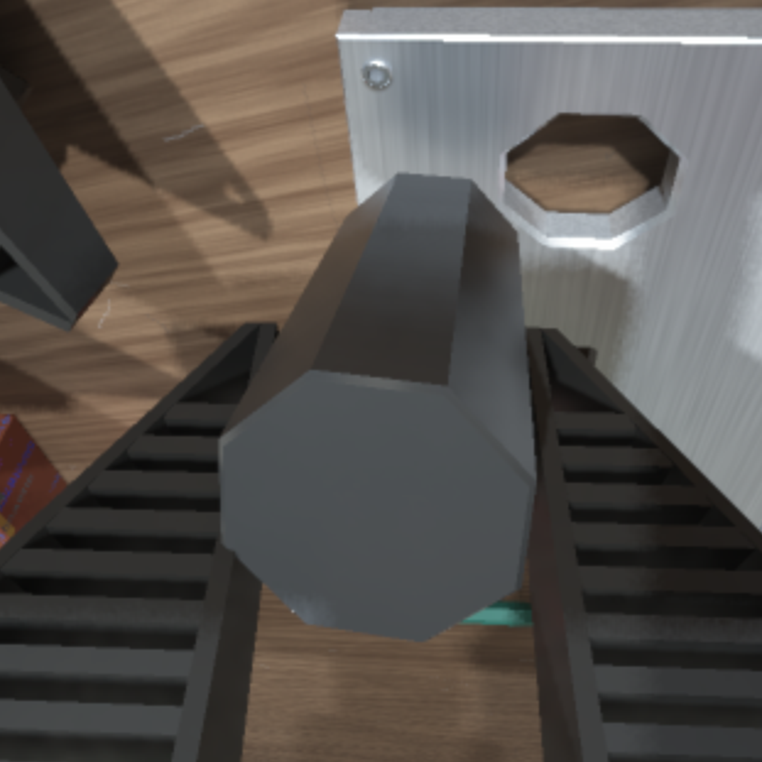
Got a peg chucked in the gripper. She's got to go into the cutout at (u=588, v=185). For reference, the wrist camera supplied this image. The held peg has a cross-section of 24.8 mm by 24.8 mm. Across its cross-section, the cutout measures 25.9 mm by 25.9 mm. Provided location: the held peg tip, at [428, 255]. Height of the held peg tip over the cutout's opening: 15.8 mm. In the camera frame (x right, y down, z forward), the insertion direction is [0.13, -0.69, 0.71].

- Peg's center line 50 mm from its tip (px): [379, 475]
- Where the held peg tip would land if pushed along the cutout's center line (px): [437, 184]
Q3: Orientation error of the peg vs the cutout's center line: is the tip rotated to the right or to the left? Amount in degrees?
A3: Left, 1.3°
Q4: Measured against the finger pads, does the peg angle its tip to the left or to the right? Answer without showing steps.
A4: Right
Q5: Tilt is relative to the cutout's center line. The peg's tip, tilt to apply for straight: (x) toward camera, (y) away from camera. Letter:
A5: x
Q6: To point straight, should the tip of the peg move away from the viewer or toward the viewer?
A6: toward
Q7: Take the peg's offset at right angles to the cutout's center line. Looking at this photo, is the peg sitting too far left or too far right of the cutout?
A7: It's sitting too far left.
